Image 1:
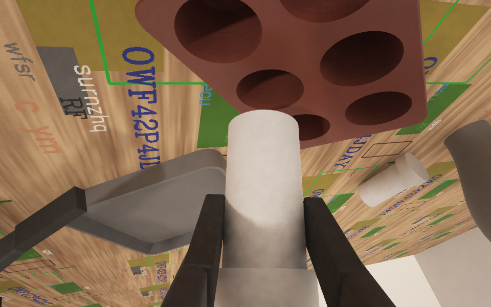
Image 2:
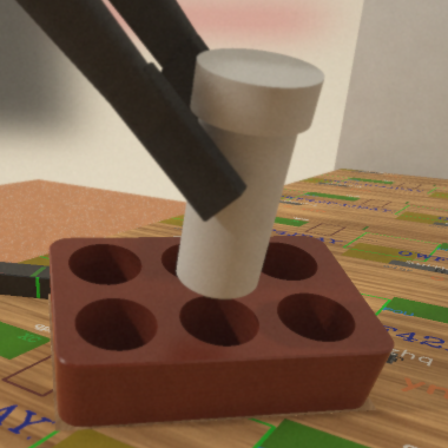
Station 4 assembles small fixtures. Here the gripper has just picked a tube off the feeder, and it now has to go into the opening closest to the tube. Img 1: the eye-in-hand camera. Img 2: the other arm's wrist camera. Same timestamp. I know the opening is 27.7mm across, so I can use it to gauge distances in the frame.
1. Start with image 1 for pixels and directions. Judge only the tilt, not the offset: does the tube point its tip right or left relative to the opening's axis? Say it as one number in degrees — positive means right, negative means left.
0
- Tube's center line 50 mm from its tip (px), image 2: (250, 113)

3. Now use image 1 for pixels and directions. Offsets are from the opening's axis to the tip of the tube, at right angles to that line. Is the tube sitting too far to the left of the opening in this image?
Yes

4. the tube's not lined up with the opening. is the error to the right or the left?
to the left
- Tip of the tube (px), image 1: (263, 126)
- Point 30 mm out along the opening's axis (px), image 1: (270, 158)
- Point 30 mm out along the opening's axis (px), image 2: (236, 243)
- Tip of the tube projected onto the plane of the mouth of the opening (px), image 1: (263, 86)
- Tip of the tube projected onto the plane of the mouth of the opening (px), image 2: (207, 321)
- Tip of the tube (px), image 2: (216, 276)
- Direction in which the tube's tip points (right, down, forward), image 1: [0.02, -0.91, 0.41]
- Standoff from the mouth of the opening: 18 mm

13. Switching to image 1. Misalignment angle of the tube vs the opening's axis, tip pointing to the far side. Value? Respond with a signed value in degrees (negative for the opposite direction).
0
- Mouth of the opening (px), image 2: (219, 319)
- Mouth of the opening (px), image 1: (269, 91)

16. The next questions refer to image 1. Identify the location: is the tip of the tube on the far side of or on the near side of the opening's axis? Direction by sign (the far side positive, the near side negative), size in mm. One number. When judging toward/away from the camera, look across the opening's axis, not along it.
-4

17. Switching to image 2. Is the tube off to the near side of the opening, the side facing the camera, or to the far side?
near
